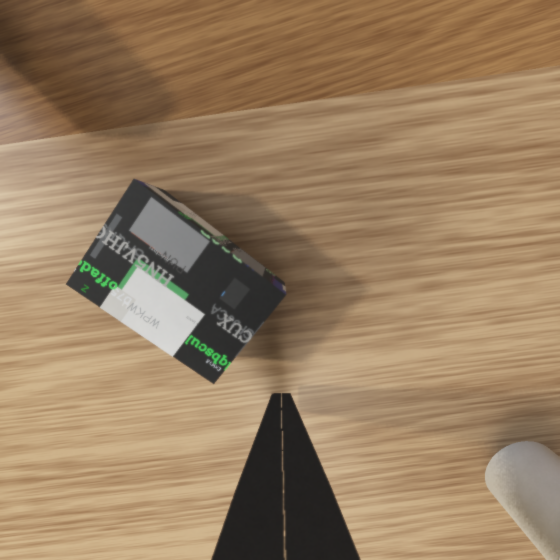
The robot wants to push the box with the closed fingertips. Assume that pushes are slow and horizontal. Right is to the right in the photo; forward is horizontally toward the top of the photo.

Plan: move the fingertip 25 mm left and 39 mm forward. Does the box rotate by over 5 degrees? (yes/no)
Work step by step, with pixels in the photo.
The push goes from (281, 404) to (225, 326).
In the photo, it goes mostly up.
The center of mass is at (188, 283). Projected to the push's height, it's at (192, 280).
The push's line passes through the center of mass.
Pushing up, through the center of mass, slides it with almost no turn.
Answer: no
